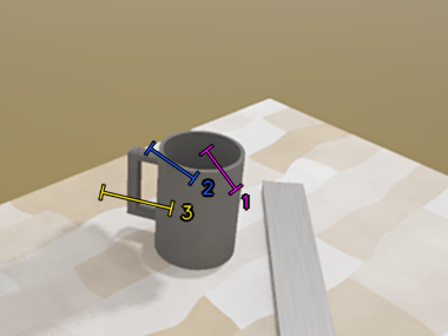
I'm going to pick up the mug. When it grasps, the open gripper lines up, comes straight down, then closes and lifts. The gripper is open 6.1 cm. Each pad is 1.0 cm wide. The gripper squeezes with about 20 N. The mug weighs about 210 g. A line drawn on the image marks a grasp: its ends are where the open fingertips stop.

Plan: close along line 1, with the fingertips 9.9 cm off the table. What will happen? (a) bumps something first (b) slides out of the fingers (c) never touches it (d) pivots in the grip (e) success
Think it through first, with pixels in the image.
Open fingertips: [206, 150] and [235, 189]
Way in: clear.
Between the pads: nothing. They close 0.3 cm short of it.
Answer: c
